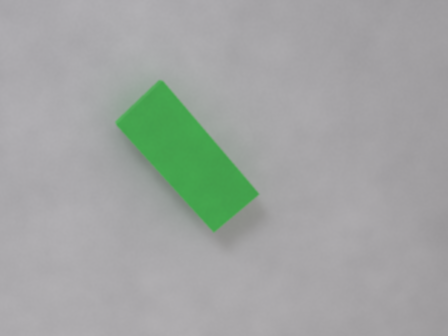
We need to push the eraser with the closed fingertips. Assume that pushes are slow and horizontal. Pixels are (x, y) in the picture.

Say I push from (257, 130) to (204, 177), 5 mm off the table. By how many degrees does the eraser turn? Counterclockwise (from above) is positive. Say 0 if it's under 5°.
-39
